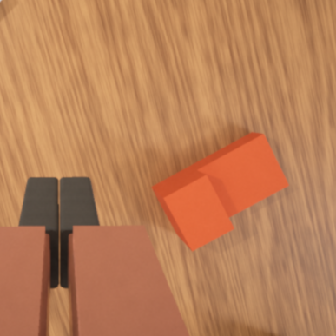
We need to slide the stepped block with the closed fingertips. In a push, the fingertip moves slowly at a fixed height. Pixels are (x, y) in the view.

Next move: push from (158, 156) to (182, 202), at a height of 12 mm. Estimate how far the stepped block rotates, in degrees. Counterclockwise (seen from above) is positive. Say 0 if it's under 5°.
33
